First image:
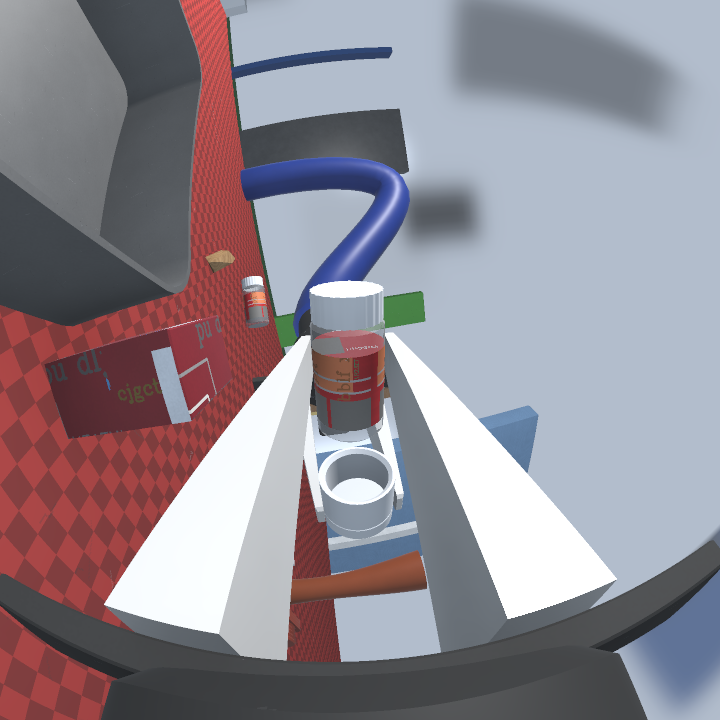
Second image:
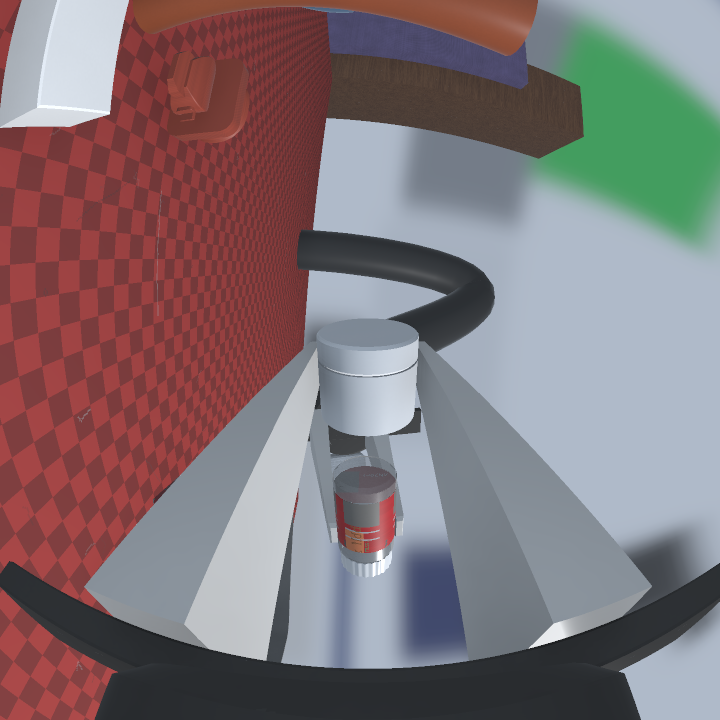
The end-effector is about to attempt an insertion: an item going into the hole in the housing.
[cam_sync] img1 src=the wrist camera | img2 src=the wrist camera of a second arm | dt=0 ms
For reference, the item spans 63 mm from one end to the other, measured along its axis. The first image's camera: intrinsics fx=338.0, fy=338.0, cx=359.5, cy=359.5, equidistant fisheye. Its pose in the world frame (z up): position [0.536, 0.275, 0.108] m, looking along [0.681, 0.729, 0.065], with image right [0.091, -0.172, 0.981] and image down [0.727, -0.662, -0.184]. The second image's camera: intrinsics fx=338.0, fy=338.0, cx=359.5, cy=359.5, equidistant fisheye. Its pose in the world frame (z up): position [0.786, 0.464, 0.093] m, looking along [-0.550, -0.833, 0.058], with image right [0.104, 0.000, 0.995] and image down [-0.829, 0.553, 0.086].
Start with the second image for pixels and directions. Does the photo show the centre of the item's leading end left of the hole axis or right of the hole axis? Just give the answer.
left
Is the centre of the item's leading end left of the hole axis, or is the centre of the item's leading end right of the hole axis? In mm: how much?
left, 1.4 mm
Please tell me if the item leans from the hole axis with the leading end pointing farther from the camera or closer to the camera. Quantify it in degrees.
farther, 4.9°
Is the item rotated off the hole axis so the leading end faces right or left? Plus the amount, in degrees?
left, 0.9°
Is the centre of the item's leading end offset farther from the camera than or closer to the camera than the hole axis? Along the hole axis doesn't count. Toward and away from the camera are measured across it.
closer
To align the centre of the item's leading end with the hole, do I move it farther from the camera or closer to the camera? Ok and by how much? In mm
farther, 4.7 mm
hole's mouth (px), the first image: [356, 473]
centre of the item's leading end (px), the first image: [350, 424]
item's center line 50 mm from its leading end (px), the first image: [347, 321]
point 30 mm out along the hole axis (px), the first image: [355, 430]
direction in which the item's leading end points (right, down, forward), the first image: [0.01, 0.90, 0.43]
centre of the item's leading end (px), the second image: [364, 470]
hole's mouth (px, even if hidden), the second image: [367, 409]
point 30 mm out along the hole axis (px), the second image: [367, 464]
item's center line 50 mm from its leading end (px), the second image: [366, 543]
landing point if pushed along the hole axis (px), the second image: [364, 415]
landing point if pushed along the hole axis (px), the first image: [352, 467]
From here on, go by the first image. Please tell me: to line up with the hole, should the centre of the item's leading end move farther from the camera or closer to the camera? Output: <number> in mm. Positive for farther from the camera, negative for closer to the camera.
-4.4
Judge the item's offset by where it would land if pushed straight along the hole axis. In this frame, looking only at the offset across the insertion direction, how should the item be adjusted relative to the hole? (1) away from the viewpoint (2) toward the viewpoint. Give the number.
2
